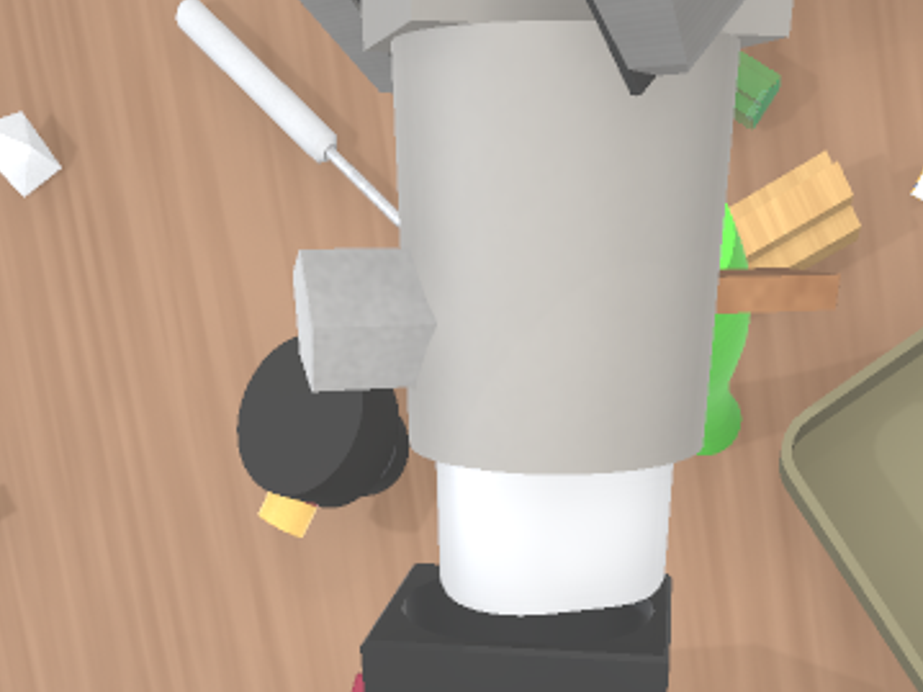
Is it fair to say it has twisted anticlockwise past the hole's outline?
Yes
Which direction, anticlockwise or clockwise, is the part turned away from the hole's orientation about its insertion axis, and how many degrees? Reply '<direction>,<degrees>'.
anticlockwise,25
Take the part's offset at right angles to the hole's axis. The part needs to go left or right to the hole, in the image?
Left
